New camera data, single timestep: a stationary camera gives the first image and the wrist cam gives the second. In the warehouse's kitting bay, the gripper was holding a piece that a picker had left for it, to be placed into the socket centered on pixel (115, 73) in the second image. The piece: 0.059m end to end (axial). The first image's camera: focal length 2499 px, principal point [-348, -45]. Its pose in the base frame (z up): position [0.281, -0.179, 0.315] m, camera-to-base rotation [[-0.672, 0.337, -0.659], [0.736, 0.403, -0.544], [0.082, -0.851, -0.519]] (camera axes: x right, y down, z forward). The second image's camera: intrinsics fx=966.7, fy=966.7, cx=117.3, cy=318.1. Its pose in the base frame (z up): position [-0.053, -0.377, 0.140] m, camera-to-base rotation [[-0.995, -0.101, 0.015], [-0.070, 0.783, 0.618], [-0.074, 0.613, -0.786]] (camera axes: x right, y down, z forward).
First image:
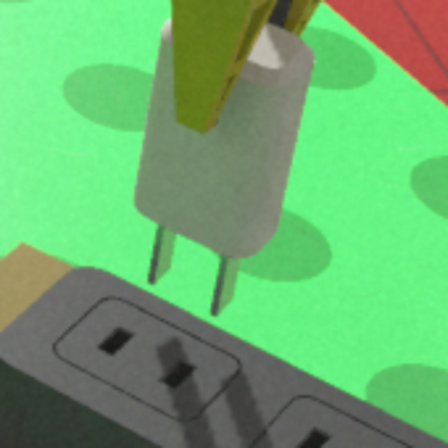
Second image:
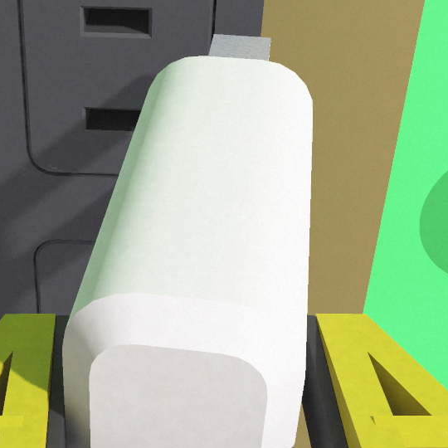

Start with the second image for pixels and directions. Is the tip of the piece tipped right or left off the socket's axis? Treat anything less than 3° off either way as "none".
Right
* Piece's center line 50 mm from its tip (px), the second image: [188, 376]
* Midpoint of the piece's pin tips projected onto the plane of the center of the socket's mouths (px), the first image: [183, 318]
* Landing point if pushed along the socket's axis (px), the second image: [236, 73]

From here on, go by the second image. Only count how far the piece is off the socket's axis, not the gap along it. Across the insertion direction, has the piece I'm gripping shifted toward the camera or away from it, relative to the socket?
It has shifted toward the camera.

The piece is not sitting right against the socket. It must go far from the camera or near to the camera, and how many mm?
Far from the camera, by 1 mm.

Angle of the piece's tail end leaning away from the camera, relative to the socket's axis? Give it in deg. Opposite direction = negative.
0

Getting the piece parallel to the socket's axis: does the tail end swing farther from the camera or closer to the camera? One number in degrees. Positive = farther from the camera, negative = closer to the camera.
0
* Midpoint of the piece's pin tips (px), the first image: [189, 292]
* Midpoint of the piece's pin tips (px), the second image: [237, 94]
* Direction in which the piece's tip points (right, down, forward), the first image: [-0.02, 0.81, 0.58]
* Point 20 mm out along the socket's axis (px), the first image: [168, 269]
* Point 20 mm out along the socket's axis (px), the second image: [101, 152]
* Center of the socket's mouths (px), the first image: [147, 357]
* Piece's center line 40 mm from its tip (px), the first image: [222, 121]
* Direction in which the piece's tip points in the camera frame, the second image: [0.17, -0.60, 0.78]

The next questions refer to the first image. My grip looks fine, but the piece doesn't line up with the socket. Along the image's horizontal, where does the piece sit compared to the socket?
To the right of it.

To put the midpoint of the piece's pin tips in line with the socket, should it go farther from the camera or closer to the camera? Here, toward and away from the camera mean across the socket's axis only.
Closer
